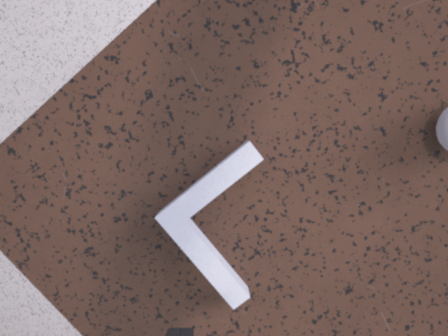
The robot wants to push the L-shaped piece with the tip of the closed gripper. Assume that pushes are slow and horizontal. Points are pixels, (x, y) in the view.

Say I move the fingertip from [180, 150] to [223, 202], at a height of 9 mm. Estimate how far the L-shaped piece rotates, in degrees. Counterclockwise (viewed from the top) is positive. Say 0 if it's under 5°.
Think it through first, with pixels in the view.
In the view, it goes mostly down.
The center of mass is at [209, 222].
The push's line passes right of the center of mass.
Pushing down, right of the center of mass, turns it clockwise.
Answer: -18
